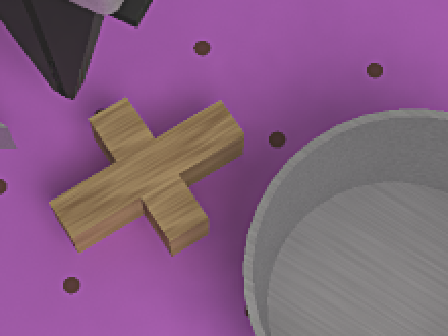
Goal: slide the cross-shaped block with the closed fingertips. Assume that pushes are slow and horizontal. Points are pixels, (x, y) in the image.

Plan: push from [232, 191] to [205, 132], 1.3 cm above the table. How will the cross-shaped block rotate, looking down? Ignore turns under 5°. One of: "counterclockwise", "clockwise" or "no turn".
counterclockwise
